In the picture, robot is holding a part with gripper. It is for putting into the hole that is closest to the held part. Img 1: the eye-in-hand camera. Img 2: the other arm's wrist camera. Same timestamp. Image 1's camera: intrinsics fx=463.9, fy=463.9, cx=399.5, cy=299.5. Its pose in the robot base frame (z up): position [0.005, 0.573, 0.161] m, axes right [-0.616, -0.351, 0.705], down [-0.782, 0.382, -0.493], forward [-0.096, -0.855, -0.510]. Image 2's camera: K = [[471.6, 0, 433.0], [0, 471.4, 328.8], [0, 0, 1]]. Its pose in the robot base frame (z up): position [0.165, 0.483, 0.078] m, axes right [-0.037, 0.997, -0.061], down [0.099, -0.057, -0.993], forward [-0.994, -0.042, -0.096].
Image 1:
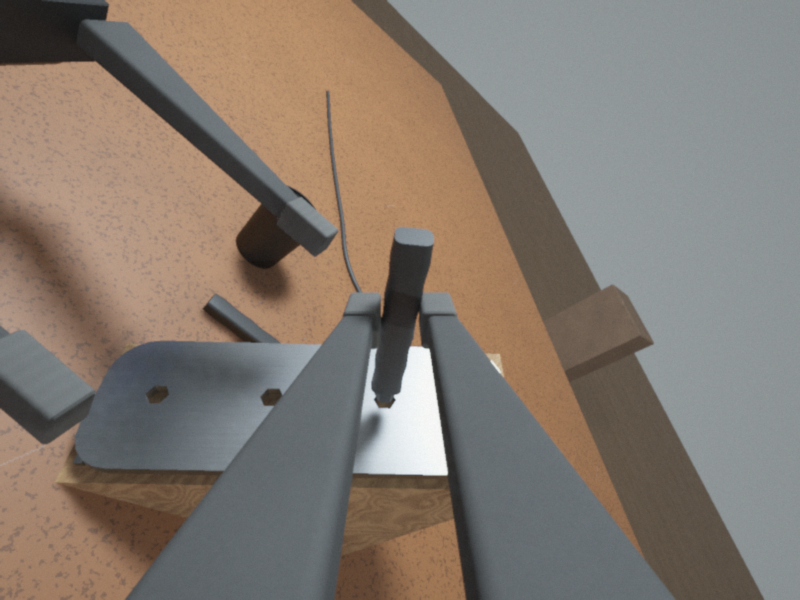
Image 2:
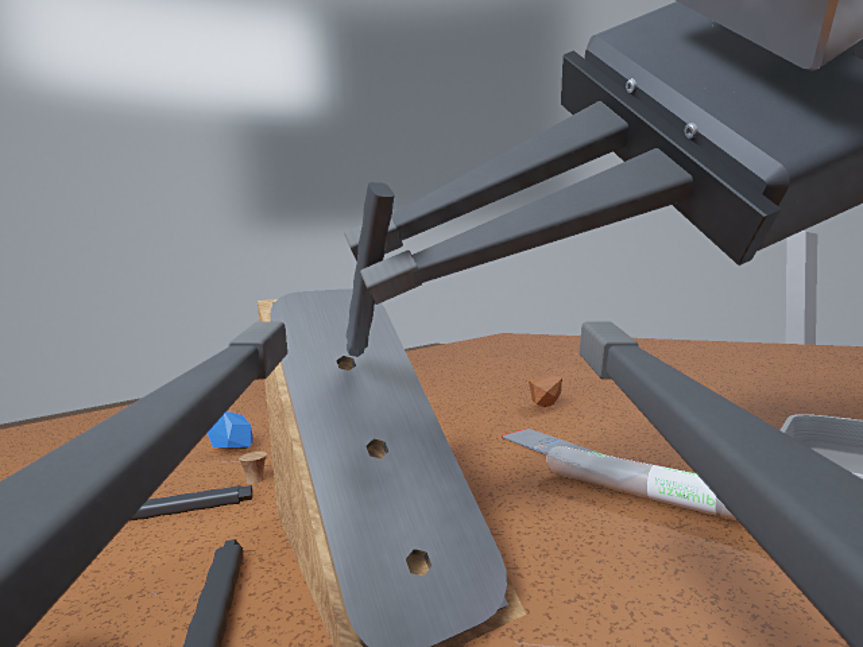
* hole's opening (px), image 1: (384, 399)
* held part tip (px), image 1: (384, 395)
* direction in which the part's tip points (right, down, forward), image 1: [-0.13, 0.70, 0.70]
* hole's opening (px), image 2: (346, 363)
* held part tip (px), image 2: (355, 351)
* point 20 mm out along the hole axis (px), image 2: (353, 331)
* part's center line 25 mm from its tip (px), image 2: (362, 306)
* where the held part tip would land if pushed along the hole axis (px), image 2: (352, 362)
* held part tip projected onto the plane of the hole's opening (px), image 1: (384, 405)
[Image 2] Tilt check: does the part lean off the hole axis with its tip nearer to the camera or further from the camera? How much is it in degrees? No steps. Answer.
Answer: nearer, 4°
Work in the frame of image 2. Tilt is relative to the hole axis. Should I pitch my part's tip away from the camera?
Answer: Yes.
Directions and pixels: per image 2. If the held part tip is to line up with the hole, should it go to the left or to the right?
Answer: left
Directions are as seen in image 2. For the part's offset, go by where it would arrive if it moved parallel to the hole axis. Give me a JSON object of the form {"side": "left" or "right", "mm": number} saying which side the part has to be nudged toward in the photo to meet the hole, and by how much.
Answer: {"side": "left", "mm": 2.6}
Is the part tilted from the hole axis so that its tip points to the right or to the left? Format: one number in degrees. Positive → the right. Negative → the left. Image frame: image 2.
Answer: 3
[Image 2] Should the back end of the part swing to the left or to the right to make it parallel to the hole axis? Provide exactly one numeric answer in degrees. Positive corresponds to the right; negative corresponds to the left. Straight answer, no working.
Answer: 3
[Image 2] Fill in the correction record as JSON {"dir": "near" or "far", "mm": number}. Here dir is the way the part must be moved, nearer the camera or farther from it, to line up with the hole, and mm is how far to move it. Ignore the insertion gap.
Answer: {"dir": "near", "mm": 1.0}
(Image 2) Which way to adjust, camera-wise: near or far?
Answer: Near.
